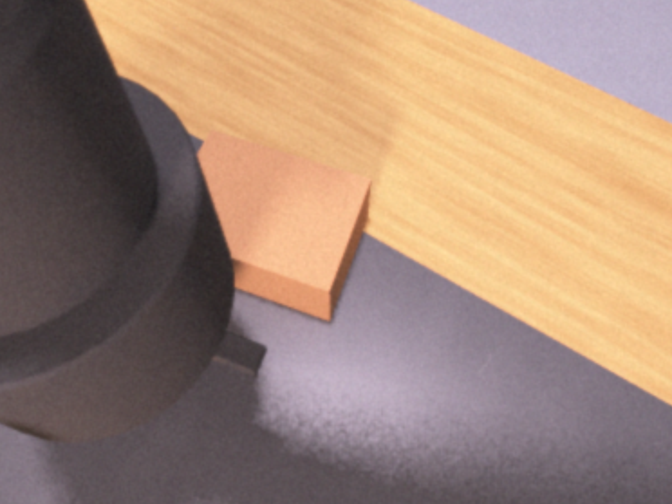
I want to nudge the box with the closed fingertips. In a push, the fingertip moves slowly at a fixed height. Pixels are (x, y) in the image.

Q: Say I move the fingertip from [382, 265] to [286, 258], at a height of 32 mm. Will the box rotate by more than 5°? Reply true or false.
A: true
